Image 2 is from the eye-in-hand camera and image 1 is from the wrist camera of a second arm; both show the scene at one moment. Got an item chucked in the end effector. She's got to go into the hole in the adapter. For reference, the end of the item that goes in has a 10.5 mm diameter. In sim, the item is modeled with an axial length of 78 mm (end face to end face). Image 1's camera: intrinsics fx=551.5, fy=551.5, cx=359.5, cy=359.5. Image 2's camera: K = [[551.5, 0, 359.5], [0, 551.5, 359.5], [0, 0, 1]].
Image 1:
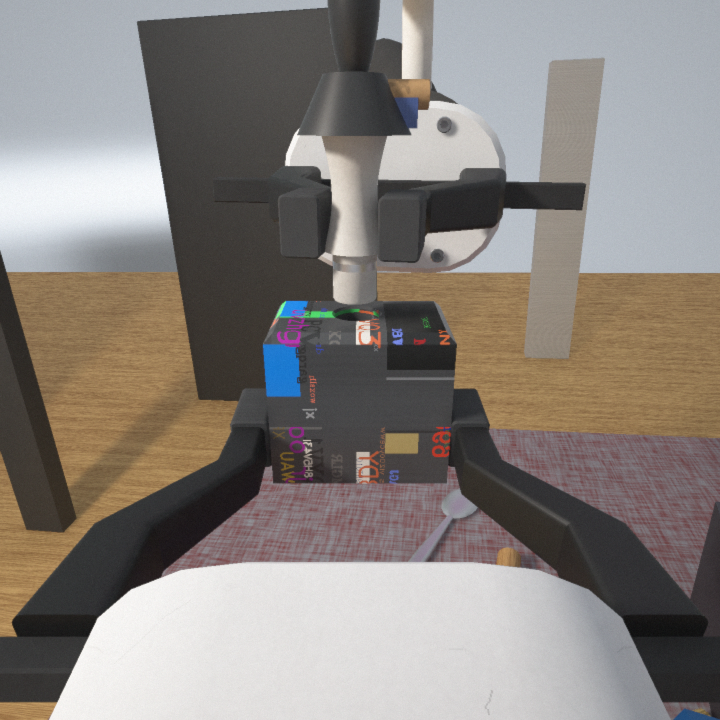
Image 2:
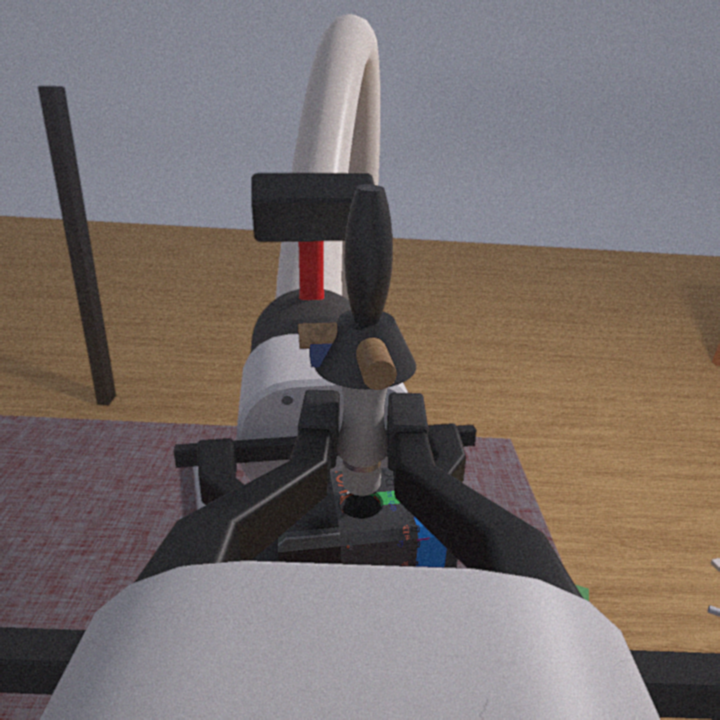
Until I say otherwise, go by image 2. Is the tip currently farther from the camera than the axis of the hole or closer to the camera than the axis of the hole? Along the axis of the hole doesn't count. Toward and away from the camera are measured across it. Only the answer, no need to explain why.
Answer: Farther
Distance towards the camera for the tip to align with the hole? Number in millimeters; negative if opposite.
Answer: 3
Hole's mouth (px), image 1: [356, 313]
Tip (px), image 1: [354, 298]
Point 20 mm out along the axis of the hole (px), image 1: [356, 232]
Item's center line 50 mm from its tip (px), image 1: [354, 67]
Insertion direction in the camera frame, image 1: [0.00, 0.92, 0.39]
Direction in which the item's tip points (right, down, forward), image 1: [0.00, 0.92, 0.39]
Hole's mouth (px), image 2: [360, 502]
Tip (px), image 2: [361, 483]
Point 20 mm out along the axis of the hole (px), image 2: [362, 442]
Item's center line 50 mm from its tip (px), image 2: [366, 313]
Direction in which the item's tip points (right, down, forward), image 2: [-0.02, 0.89, 0.46]
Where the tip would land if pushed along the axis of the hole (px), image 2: [360, 496]
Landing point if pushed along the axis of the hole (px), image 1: [355, 316]
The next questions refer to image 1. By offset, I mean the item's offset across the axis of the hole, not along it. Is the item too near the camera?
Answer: Yes
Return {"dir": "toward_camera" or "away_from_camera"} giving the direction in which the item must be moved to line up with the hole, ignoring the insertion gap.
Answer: {"dir": "away_from_camera"}
